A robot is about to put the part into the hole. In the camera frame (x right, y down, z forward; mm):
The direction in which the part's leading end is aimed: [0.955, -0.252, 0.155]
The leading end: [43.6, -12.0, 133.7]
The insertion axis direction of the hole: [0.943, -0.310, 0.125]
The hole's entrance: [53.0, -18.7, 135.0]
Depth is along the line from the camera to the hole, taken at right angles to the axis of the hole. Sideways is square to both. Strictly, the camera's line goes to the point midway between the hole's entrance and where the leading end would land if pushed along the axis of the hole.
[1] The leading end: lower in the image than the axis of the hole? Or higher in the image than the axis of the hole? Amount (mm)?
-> lower, 3.4 mm

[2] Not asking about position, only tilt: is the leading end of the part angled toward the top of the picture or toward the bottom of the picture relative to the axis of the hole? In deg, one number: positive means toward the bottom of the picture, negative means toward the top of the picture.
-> 3.4

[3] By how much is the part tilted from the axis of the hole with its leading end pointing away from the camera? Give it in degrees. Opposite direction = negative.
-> 1.8
